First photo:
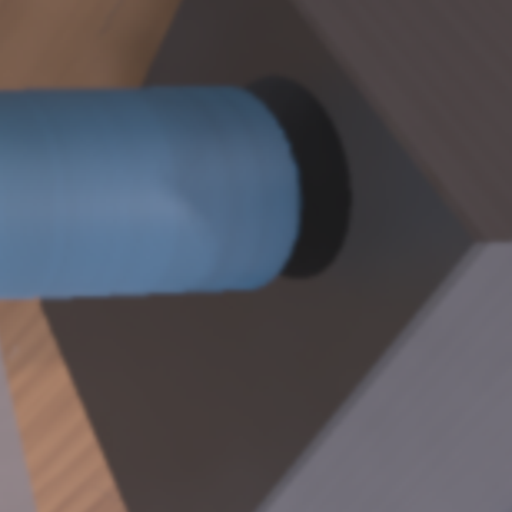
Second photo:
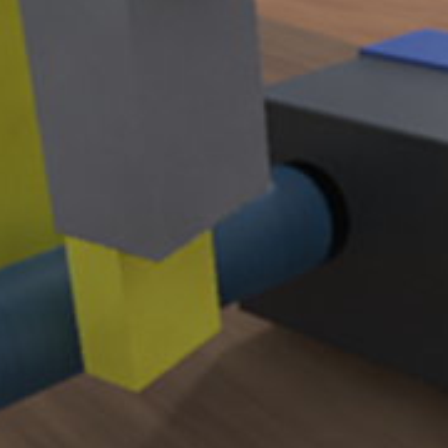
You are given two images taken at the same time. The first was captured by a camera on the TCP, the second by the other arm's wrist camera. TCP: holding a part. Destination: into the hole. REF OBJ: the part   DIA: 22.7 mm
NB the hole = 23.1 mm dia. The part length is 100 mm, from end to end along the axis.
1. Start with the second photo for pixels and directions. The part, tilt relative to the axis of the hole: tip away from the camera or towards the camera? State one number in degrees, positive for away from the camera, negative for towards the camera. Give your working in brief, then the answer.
Tip at (290, 217)
50 mm back along its center line: (115, 290)
If it were straight, that would be at (120, 288)
The difference has a component of 5.4 px away from the camera
At about 3.53 px/mm, that's 5.4 / 3.53 = 1.5 mm
Its tail end leans asin(1.5 / 50) = 2° that way, so its tip points towards the camera
So: -2

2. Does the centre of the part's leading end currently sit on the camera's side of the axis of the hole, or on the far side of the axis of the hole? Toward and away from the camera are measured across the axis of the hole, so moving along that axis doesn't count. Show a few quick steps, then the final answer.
The second photo: tip at (290, 217), hole at (304, 213)
The first photo: tip at (240, 185), hole at (281, 176)
Let g be the gap along the axis, d the offset away from the second photo's camera, and s the offset downward in the second photo
s ≈ -0.4 mm
In the second photo it looks 2.9 mm out along the axis: 0.66 g + 0.75 d = 2.9
In the first photo it looks 4.3 mm out along the axis: 0.82 g - 0.19 d + 0.54 s = 4.3
Solving: g = 5.3 mm, d = -0.8 mm
So: Camera's side
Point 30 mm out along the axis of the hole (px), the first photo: (35, 190)
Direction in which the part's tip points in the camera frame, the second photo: [0.75, -0.27, 0.60]
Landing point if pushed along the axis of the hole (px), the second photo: (306, 210)
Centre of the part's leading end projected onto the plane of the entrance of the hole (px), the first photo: (282, 183)

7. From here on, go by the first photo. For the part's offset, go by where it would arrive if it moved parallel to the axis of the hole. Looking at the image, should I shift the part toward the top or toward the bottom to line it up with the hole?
Shift it toward the top of the image.

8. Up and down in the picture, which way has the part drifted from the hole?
Down

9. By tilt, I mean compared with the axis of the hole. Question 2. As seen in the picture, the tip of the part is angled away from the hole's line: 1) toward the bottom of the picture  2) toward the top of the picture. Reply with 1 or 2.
1

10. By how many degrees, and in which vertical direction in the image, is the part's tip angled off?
2° down
